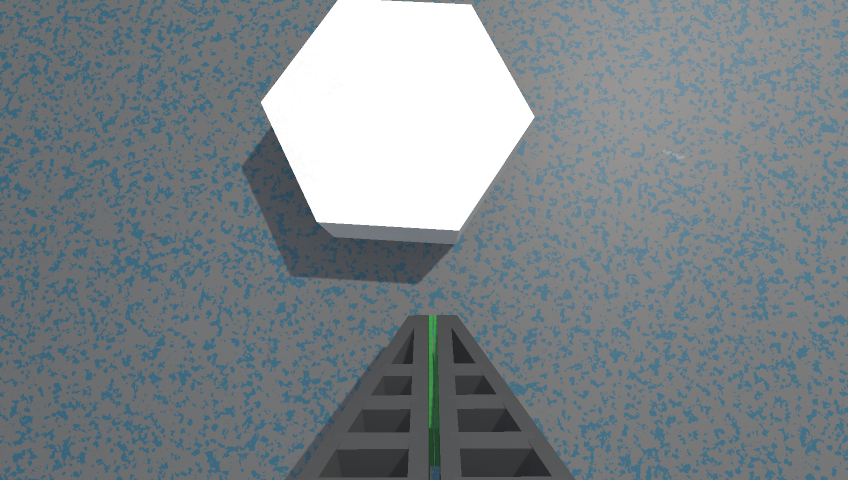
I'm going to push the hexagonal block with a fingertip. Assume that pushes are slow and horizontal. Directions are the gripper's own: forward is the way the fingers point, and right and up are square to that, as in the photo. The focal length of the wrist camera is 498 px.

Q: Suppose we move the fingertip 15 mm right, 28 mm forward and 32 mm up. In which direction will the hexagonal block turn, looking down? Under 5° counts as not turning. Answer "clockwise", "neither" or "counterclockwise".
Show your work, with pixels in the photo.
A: The push goes from (432, 333) to (487, 169).
In the photo, it goes mostly up.
The center of mass is at (399, 126).
The push's line passes right of the center of mass.
Pushing up, right of the center of mass, turns it counterclockwise.
Answer: counterclockwise
